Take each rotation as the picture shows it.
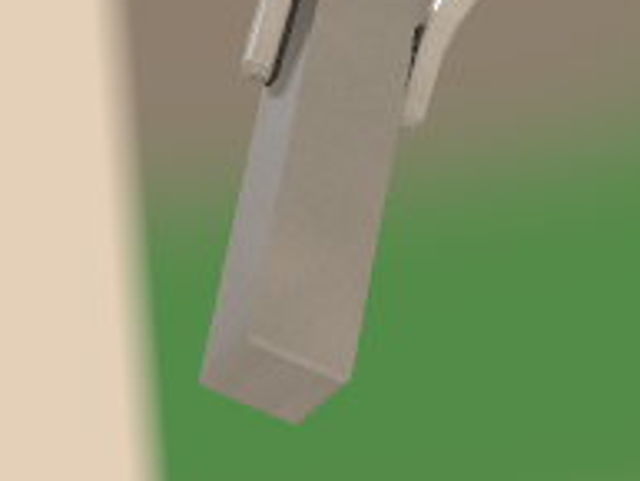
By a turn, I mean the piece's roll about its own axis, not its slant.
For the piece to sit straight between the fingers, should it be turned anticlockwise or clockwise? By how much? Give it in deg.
10.0 degrees anticlockwise
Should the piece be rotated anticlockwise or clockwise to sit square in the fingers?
Anticlockwise
